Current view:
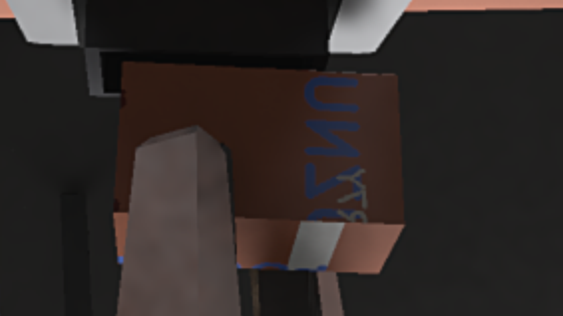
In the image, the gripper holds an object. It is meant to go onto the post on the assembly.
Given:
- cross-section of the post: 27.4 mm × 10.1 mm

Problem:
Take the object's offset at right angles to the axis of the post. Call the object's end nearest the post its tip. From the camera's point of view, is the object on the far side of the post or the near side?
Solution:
The far side
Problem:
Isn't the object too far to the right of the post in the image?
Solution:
Yes
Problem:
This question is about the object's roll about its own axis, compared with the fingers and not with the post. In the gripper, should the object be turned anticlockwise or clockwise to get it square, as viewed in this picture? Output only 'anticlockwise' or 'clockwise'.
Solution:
anticlockwise
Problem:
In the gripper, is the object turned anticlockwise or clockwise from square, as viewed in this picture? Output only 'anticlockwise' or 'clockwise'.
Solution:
clockwise
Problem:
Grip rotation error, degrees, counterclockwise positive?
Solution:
-30.6°
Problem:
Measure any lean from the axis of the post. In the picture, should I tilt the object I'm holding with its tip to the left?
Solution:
Yes
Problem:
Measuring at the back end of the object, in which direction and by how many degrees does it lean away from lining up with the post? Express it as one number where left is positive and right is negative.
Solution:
+1.5°
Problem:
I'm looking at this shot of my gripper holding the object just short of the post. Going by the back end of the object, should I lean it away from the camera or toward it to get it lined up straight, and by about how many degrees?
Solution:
Away from the camera, 1.9°
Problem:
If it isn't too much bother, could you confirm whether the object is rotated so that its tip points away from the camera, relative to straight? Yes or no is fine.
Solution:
Yes
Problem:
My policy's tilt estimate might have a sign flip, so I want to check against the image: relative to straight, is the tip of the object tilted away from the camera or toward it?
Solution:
The tip is tilted away from the camera.
